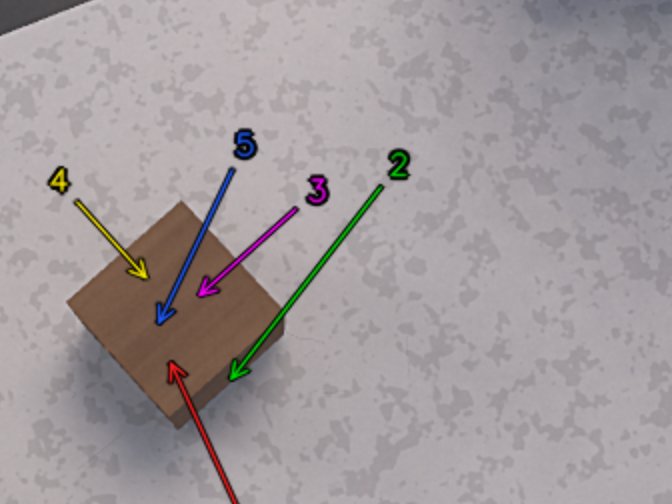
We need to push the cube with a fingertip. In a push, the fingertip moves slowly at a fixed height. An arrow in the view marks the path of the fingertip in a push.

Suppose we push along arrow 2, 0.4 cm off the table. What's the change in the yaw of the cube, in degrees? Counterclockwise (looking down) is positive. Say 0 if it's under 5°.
-36
